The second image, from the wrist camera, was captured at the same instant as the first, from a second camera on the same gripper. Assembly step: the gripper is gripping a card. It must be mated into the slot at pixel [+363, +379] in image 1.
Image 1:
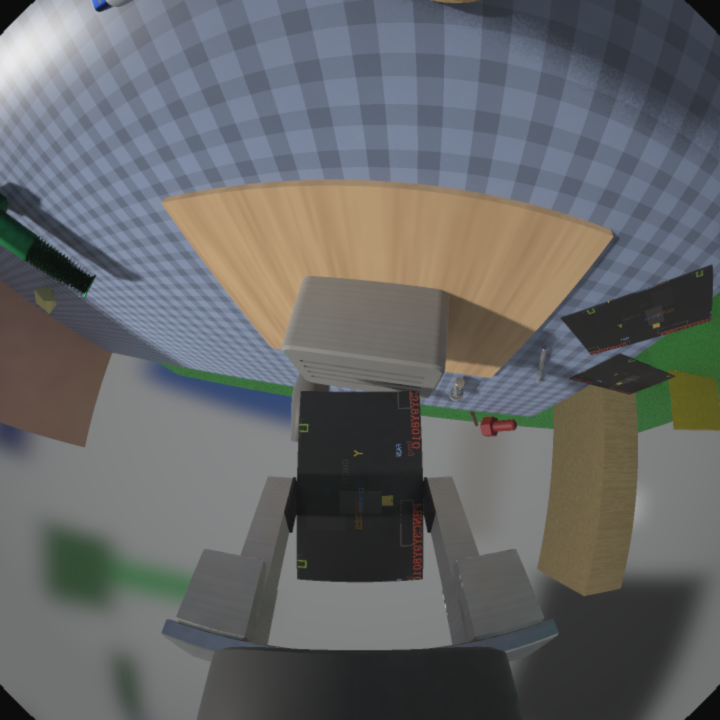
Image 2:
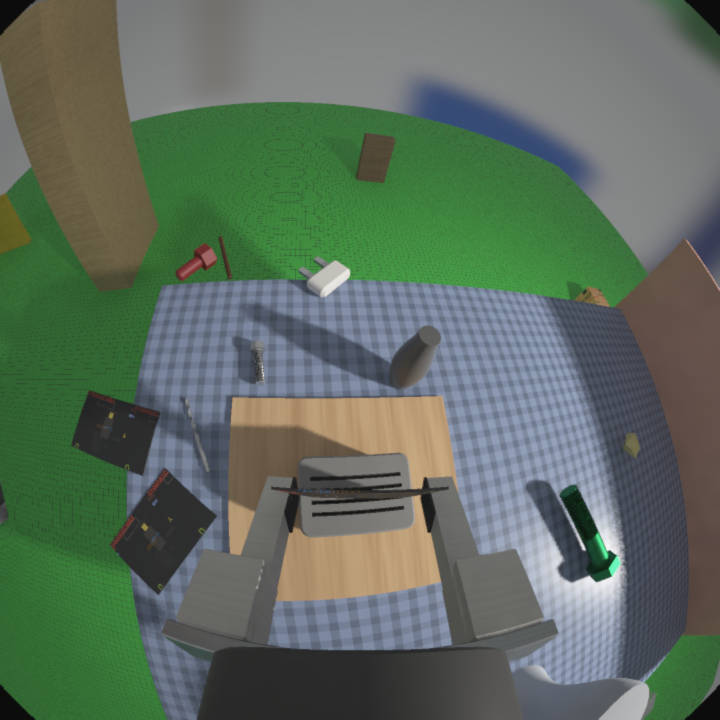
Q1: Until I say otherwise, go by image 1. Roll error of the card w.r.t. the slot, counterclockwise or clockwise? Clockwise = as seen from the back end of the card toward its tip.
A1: Clockwise
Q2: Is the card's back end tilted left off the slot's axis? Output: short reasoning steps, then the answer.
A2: Tip at [360, 391]
50 mm back along its center line: [360, 504]
If it were straight, that would be at [339, 502]
The difference has a component of 20.5 px right
At about 2.37 px/mm, that's 20.5 / 2.37 = 8.6 mm
Its back end leans asin(8.6 / 50) = 10° that way, so its tip points left
So: No
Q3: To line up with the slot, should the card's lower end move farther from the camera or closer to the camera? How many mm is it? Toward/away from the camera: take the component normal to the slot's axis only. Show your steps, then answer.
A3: Tip at [360, 391], slot at [363, 379]
Gap along the axis ≈ 7.6 mm
Pushed straight in, it lands at [362, 375]
Its miss has a component of 3.7 px closer to the camera
Scale that way ≈ 0.63 px/mm
Offset = 3.7 / 0.63 = 5.9 mm
So: Farther, 5.9 mm
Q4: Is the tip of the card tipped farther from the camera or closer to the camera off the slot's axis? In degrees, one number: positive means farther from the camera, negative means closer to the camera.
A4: 1
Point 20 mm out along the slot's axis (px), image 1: [355, 420]
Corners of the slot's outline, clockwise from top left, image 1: [307, 370], [421, 386], [420, 388], [308, 372]
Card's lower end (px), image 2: [360, 497]
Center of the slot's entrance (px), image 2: [357, 488]
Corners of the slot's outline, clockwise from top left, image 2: [310, 488], [401, 482], [402, 486], [310, 492]
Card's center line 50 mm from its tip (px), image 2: [360, 495]
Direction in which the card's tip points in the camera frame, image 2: [0.00, 0.46, 0.89]
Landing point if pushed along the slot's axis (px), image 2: [357, 498]
